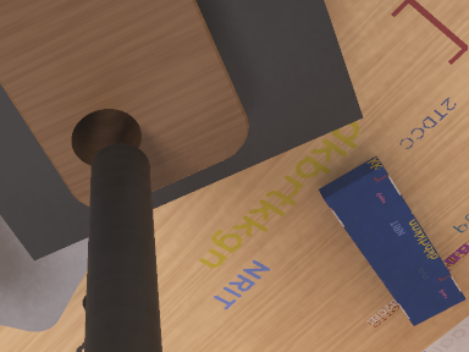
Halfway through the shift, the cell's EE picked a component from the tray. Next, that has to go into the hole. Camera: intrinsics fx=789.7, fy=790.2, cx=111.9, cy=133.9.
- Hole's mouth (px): (106, 139)
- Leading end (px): (120, 167)
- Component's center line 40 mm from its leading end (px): (122, 305)
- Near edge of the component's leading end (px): (115, 143)
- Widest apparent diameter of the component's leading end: 59 px
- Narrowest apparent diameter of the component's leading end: 47 px
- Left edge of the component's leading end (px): (91, 171)
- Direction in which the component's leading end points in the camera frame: [0.00, -0.55, 0.83]
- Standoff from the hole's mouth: 10.5 mm
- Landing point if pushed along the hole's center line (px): (114, 140)
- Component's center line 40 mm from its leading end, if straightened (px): (149, 304)
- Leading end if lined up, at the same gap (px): (111, 166)
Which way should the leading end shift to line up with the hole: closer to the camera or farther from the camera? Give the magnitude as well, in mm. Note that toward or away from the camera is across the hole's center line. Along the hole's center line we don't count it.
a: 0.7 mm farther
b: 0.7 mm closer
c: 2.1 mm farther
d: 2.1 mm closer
b
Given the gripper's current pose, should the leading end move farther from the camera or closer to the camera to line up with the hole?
Closer
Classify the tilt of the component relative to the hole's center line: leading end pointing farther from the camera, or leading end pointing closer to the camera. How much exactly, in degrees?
Farther, 1 deg
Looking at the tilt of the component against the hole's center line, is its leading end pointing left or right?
Right
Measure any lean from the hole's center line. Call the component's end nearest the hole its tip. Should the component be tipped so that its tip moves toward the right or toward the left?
Its tip should move toward the left.
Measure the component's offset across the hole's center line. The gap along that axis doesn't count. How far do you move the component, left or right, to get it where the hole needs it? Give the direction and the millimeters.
1.7 mm left
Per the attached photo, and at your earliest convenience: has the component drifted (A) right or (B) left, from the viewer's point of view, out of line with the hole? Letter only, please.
A
